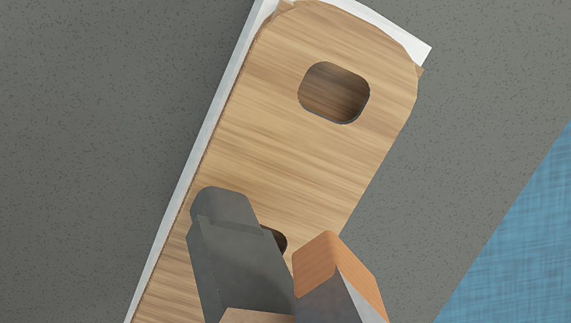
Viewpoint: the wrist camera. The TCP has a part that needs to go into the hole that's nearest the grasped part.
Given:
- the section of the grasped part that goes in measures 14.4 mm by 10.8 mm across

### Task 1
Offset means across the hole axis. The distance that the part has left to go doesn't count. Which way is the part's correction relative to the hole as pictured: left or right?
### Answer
Right

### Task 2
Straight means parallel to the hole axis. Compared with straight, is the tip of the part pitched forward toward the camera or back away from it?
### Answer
The tip is pitched forward toward the camera.

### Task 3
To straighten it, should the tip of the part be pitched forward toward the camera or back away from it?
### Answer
The tip should be pitched back away from the camera.

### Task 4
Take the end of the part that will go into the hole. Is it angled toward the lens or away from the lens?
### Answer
Toward the lens

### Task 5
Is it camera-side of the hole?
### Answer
Yes.

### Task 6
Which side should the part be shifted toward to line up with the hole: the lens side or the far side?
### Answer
the far side

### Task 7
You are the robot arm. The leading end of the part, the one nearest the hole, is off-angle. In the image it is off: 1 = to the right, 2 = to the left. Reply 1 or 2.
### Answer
2

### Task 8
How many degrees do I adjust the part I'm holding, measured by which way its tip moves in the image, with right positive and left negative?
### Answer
17°
